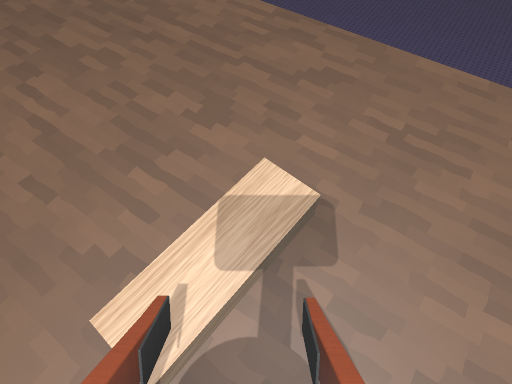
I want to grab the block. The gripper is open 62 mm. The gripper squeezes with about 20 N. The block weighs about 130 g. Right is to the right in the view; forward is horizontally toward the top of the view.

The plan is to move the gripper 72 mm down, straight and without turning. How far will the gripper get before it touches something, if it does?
About 27 mm
